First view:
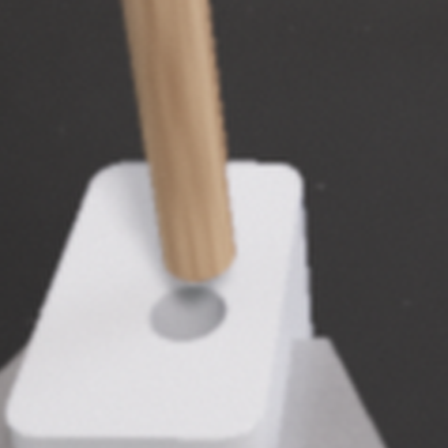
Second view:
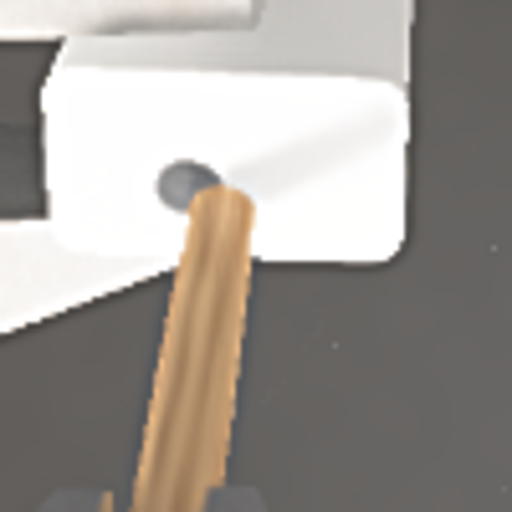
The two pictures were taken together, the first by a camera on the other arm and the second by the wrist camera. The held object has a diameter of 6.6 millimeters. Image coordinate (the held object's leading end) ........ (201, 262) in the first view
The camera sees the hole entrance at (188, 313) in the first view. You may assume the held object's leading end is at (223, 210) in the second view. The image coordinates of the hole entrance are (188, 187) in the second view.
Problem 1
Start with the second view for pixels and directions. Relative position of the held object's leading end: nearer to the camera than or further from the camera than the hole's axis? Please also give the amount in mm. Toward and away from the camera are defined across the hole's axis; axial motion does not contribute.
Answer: 0.0 mm

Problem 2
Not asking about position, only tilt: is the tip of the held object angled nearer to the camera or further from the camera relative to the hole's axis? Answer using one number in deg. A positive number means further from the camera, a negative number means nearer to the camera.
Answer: 2

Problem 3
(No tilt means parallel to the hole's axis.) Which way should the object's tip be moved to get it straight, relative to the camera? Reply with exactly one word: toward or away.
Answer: toward

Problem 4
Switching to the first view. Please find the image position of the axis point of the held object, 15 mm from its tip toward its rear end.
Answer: (182, 123)

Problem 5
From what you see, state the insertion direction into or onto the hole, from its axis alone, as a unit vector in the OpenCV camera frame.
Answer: [0.00, 0.87, 0.49]

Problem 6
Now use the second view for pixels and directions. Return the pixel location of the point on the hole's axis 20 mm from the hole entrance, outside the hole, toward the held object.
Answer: (158, 312)

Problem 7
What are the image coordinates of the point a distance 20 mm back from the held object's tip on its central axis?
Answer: (203, 334)

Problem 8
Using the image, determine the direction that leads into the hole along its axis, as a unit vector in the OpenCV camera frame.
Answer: [-0.06, -0.46, 0.89]

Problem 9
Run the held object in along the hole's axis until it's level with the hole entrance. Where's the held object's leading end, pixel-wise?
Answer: (226, 195)

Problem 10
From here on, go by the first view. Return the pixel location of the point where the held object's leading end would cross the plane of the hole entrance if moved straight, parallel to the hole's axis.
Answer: (203, 284)
